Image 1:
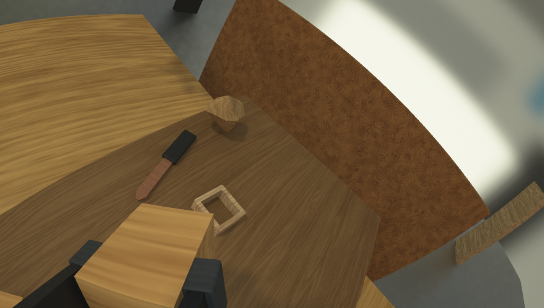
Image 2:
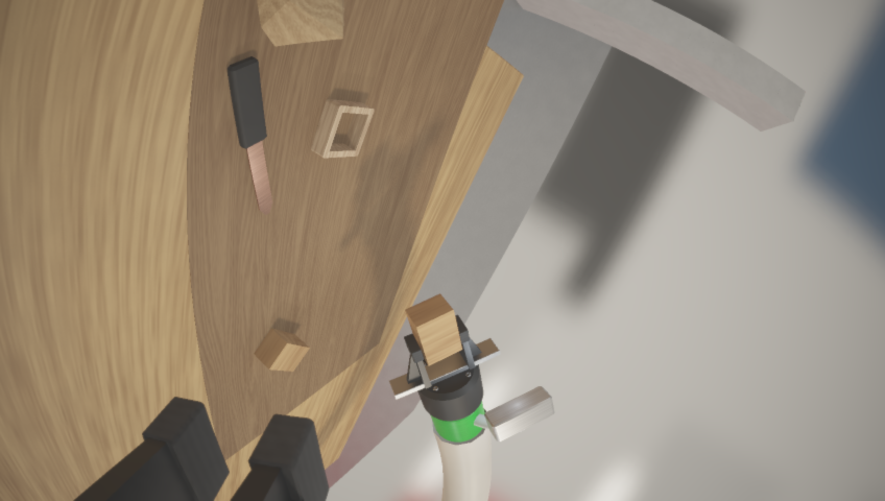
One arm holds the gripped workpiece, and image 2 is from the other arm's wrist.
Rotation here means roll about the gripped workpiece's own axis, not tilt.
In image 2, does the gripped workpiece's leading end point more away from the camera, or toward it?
toward
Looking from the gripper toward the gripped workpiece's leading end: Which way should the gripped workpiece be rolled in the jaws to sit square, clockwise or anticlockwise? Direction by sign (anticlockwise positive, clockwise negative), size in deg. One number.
4
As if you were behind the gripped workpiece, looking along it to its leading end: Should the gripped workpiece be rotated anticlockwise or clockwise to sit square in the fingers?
anticlockwise
